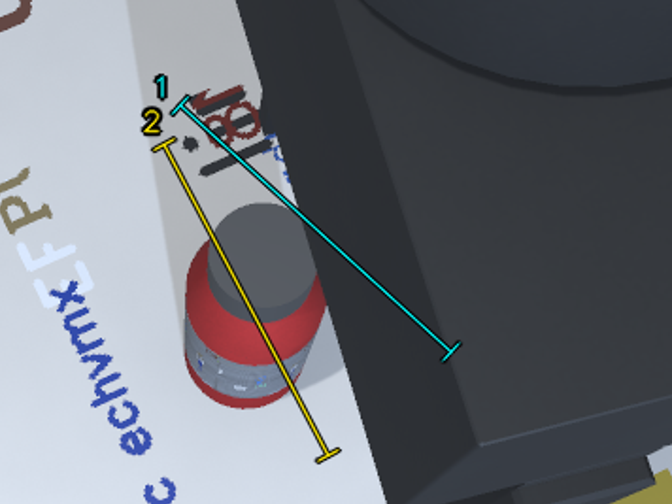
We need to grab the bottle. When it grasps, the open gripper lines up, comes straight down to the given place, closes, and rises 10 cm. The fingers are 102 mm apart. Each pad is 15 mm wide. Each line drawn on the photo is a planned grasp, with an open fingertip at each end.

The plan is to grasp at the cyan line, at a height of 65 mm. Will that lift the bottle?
No.
